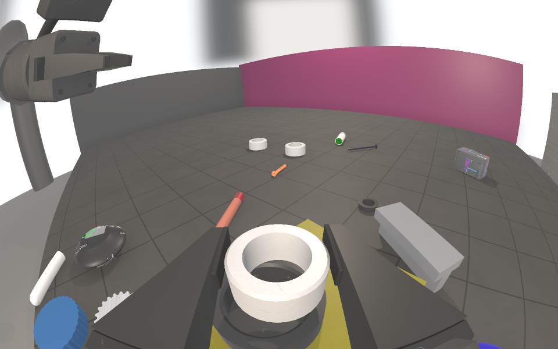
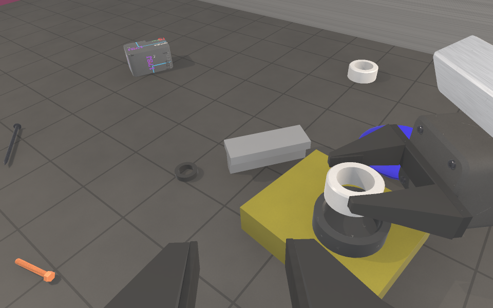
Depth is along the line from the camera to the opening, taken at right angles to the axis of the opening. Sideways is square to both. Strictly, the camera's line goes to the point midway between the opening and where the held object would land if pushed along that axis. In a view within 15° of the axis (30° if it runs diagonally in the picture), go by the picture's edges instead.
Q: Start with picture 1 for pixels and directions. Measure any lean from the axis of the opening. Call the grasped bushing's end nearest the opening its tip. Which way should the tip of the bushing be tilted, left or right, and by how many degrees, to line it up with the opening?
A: Right, 2.7 degrees
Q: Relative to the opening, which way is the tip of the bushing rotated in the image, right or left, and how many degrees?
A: Left, 2.7 degrees
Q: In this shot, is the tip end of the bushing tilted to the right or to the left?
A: It's tilted to the left.
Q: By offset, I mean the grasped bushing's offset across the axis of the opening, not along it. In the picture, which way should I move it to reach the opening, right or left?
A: left
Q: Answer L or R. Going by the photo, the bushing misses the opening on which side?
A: R
